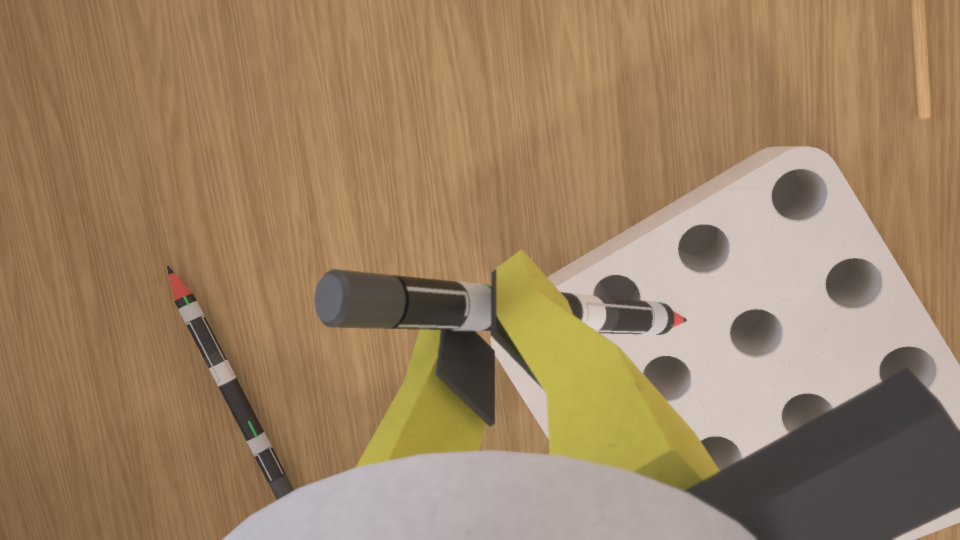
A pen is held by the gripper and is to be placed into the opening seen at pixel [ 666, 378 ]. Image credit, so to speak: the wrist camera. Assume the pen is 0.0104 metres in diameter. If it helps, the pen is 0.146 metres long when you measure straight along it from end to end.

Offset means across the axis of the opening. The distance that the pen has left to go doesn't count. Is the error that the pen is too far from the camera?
No
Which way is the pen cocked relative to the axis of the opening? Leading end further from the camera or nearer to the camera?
further
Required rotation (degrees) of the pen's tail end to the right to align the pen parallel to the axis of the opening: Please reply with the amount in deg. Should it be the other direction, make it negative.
25
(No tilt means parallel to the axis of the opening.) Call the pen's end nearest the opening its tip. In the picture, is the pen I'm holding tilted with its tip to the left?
No
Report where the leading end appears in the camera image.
[685, 320]
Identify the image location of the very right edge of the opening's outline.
[691, 376]
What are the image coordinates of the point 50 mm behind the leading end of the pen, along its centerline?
[609, 315]
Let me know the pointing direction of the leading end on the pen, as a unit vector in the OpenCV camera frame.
[0.67, 0.08, 0.74]
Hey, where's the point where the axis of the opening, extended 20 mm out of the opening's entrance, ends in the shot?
[668, 397]
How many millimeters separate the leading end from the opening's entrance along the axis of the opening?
26 mm
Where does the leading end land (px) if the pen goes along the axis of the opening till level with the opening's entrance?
[681, 302]
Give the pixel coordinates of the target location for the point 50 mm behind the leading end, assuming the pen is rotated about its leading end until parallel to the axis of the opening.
[696, 367]
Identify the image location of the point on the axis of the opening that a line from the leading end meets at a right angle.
[669, 403]
